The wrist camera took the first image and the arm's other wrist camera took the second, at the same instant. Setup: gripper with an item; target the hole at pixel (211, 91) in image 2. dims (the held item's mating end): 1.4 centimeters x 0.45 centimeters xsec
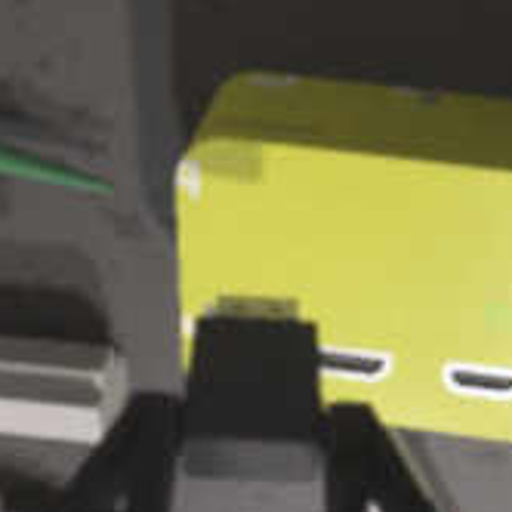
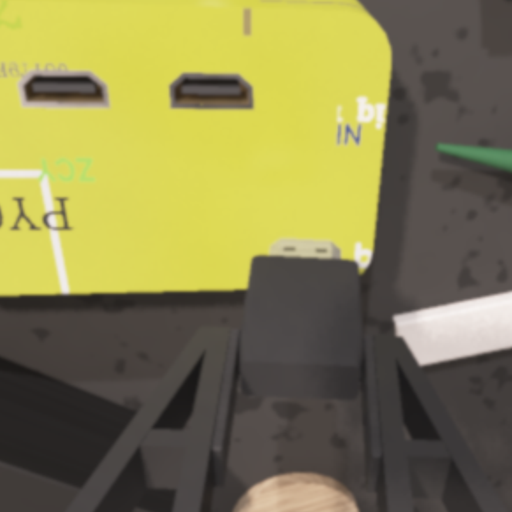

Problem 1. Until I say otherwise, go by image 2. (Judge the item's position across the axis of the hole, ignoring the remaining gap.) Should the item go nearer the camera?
Yes

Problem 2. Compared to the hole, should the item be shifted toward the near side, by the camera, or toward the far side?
Toward the near side, 26 mm.

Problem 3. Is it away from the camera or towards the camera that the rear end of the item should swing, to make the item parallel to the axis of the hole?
towards

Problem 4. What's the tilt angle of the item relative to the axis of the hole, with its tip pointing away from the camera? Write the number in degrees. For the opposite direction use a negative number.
-2

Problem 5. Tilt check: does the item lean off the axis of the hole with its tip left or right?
right

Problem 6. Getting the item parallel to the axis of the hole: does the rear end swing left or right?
right

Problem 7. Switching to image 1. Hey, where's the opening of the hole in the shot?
(350, 363)

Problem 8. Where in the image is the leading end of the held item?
(257, 307)

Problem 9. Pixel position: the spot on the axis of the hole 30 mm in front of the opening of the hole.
(334, 462)

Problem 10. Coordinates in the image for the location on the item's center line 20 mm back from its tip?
(254, 373)

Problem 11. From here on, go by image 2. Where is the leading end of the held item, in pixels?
(305, 248)

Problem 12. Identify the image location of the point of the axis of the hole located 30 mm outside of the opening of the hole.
(216, 145)

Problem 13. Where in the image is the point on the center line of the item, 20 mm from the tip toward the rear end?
(303, 305)

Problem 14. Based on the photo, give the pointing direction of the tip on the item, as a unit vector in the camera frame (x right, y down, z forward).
[0.00, -0.68, 0.73]

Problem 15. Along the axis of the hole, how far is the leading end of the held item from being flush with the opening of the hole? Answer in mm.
20 mm

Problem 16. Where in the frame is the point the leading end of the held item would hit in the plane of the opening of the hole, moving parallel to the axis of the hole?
(294, 207)

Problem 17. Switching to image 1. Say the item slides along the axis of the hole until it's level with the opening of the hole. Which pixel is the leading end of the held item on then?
(274, 248)

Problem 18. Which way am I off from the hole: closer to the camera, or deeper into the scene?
Closer to the camera.
